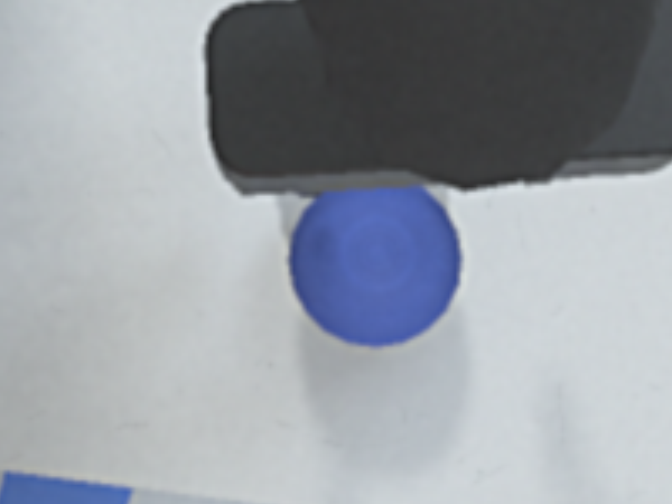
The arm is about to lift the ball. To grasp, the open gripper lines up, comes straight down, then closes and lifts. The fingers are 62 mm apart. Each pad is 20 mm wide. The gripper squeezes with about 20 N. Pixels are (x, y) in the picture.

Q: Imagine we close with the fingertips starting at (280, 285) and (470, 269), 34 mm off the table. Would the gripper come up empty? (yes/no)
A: no
